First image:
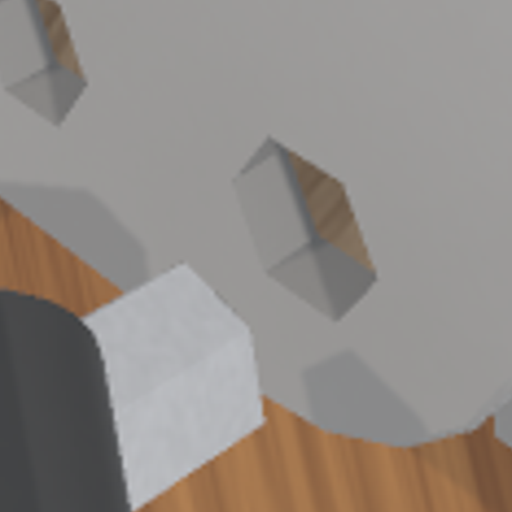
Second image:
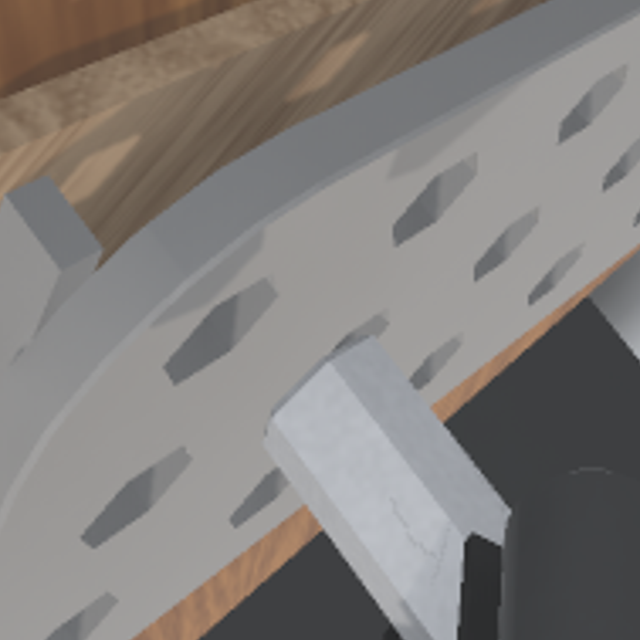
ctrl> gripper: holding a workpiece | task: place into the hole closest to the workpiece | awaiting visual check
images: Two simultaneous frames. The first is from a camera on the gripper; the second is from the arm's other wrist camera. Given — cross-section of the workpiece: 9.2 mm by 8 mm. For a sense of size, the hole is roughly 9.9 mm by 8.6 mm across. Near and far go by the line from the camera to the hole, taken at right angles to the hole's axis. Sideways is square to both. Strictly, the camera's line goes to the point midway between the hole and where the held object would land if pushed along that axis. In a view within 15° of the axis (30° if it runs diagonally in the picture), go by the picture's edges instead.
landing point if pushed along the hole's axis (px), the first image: [296, 283]
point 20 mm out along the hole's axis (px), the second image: [415, 577]
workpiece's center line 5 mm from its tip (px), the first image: [140, 388]
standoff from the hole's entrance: 7.5 mm
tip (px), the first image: [206, 347]
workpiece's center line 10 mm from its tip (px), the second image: [411, 512]
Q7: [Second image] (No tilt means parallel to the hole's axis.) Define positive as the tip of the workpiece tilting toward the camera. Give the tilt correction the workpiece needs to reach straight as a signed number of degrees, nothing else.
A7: -3
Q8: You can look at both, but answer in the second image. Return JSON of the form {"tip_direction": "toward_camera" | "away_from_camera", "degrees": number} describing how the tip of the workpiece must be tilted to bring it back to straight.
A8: {"tip_direction": "away_from_camera", "degrees": 3}
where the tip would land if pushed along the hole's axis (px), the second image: [243, 294]
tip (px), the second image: [313, 382]
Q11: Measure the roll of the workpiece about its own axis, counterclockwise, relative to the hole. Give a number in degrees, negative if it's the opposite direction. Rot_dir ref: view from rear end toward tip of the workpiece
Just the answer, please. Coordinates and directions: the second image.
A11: -13
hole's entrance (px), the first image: [302, 228]
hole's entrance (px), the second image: [223, 329]
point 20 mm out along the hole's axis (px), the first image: [41, 408]
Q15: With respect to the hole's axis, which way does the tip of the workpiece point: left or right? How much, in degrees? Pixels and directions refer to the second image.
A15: right, 1°
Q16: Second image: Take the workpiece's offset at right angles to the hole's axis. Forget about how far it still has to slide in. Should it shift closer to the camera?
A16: No
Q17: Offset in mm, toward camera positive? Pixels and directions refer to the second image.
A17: 2.8 mm
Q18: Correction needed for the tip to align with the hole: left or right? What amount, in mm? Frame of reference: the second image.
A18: left, 2.3 mm
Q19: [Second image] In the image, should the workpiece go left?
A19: Yes
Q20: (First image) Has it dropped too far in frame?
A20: Yes
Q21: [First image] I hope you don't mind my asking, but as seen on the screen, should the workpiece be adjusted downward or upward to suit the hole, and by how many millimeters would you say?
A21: Upward, 2.0 mm
